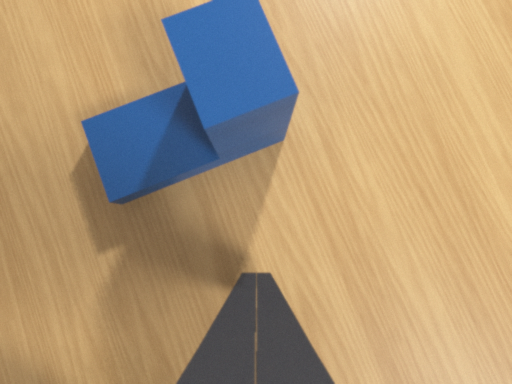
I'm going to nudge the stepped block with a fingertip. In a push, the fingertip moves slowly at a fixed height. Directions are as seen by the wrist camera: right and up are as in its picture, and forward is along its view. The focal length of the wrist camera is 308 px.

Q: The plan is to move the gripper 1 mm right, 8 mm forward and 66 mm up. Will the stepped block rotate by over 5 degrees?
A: Yes.

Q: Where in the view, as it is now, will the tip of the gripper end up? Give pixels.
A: (259, 124)

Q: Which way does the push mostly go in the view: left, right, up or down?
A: up

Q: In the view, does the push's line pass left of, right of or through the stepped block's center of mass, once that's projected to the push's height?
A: Right of it
